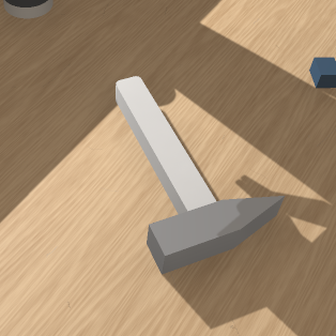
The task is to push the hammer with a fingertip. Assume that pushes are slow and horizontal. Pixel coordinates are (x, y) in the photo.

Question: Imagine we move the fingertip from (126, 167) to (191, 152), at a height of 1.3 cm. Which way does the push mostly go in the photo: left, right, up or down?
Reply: right

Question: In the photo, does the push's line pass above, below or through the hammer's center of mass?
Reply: Above it

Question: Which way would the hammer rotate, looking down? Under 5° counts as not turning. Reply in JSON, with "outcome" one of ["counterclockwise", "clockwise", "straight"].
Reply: {"outcome": "clockwise"}
